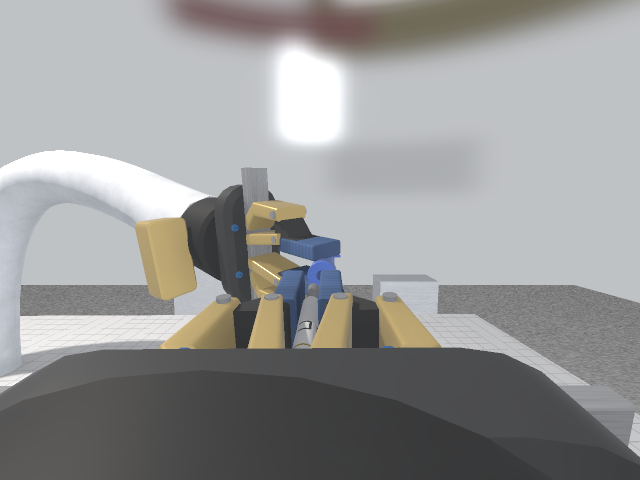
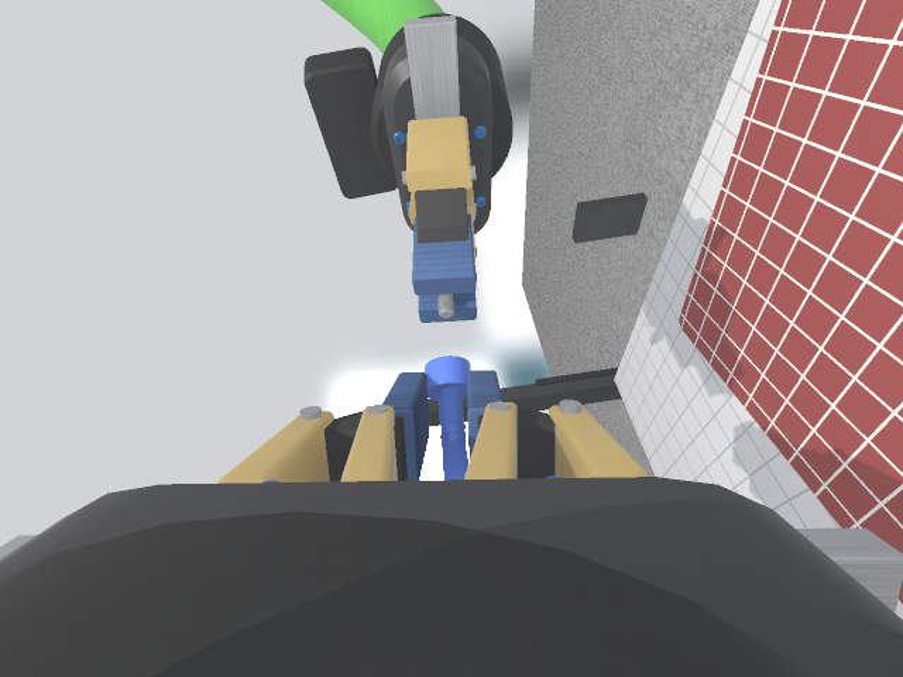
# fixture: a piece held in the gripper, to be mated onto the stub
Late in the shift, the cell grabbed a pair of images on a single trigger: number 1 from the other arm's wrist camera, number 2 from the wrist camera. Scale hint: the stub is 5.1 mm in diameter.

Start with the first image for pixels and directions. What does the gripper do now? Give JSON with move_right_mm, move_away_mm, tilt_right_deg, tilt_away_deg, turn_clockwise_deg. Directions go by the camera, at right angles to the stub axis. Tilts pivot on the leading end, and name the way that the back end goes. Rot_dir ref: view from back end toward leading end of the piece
{"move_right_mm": -2.8, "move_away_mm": 0.6, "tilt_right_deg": -5, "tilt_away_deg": -2, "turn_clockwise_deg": 0}
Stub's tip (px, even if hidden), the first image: (313, 288)
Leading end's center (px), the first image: (321, 275)
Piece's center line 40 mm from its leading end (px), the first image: (328, 259)
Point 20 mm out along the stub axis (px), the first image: (315, 274)
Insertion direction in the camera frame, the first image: [-0.03, 0.18, -0.98]
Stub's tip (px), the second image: (446, 315)
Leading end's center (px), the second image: (447, 366)
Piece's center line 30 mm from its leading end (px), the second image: (455, 462)
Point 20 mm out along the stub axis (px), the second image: (447, 366)
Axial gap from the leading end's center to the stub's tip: 18 mm
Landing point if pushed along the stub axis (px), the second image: (446, 320)
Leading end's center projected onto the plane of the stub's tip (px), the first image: (320, 287)
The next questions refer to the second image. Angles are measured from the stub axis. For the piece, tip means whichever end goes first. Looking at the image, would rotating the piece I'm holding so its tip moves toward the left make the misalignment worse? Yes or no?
Yes
